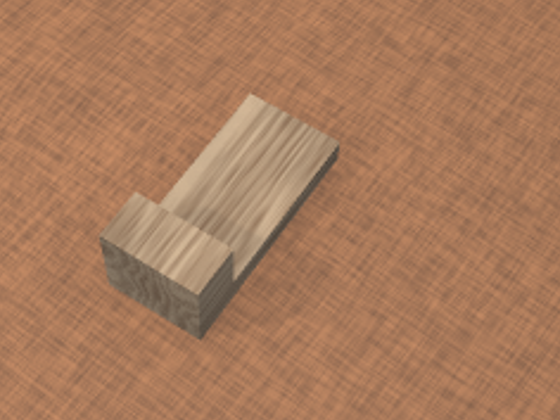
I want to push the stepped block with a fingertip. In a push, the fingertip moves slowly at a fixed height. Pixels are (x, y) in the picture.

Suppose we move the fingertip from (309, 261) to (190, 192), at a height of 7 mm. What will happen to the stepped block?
It slides, and turns counterclockwise by about 50° (seen from above).
